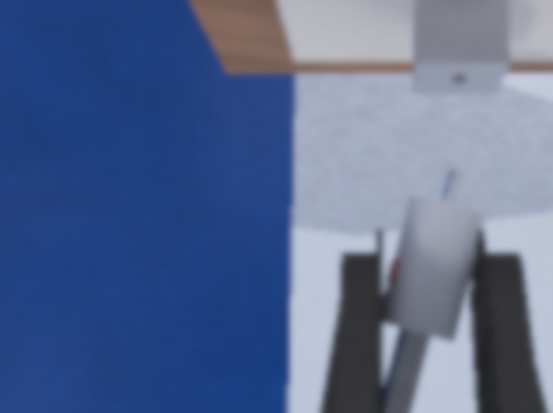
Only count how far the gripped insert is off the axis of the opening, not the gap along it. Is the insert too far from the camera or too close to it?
Too far from the camera, by 3.1 mm.
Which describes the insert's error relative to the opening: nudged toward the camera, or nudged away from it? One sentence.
It's nudged away from the camera.
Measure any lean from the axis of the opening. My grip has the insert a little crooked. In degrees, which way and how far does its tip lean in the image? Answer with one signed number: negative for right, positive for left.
-15°
